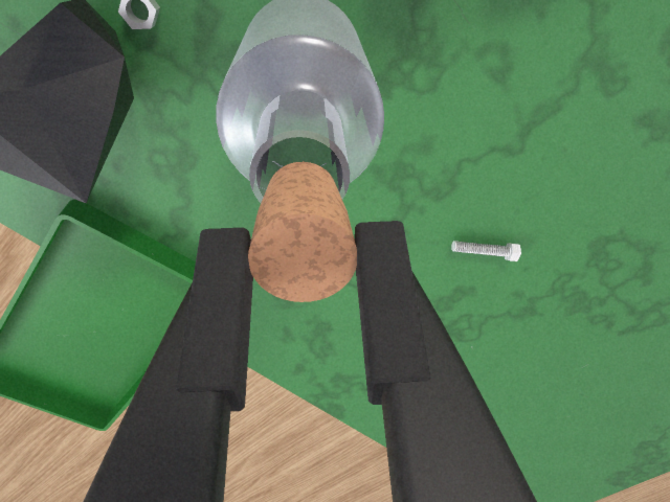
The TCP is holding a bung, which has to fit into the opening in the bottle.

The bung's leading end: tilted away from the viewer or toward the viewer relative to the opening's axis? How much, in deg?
1 deg away
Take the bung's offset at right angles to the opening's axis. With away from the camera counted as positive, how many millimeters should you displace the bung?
-3 mm
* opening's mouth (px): (299, 178)
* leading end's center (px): (302, 193)
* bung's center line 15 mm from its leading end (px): (302, 226)
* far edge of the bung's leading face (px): (301, 222)
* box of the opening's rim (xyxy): [256, 137, 343, 214]
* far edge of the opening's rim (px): (299, 215)
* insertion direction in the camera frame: [-0.04, -0.59, 0.80]
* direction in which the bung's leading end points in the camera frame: [-0.05, -0.58, 0.81]
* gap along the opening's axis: 2 mm
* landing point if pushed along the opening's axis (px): (302, 190)
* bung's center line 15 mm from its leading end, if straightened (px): (302, 226)
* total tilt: 1 deg
